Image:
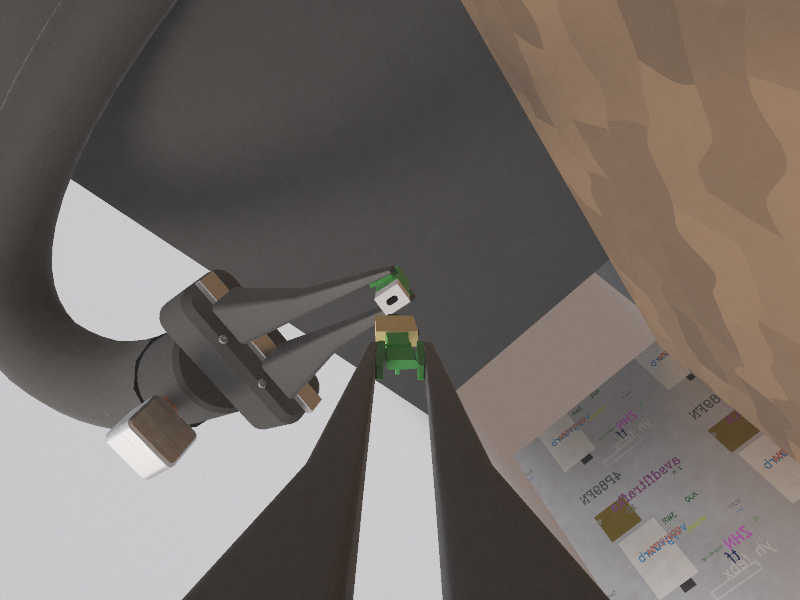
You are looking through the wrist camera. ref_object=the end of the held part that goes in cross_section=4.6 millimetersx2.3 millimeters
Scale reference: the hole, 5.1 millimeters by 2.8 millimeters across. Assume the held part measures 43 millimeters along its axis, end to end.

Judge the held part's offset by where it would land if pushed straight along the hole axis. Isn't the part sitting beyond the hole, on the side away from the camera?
No
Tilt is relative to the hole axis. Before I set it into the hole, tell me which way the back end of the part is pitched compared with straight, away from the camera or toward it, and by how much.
Toward the camera by 3°
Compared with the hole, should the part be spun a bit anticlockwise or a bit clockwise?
anticlockwise
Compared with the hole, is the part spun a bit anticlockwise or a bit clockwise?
clockwise
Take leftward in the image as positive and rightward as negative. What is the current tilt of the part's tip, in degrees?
4°
